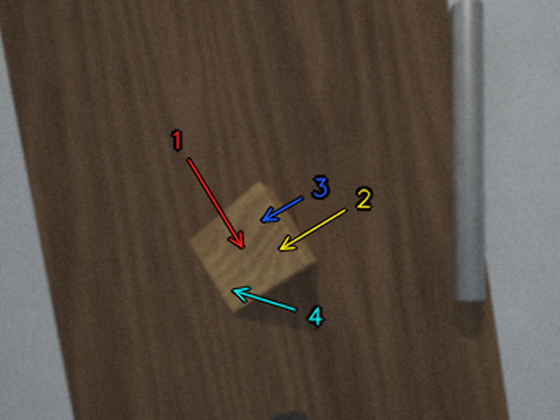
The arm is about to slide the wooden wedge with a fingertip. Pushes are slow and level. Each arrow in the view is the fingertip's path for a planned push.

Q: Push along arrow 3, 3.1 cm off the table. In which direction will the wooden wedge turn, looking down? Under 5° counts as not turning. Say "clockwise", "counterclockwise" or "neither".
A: counterclockwise
